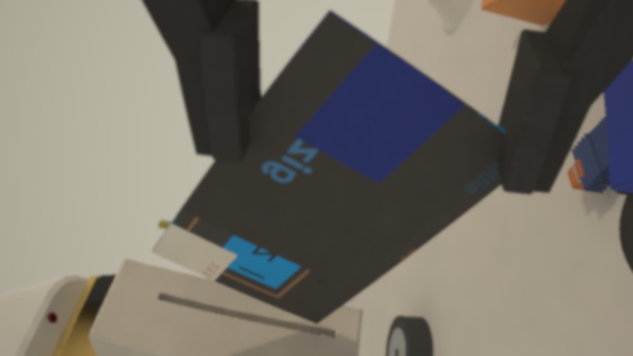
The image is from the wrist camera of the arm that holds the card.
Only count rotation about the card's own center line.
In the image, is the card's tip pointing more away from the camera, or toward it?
away

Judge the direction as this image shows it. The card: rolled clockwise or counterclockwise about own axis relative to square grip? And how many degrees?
counterclockwise, 5°
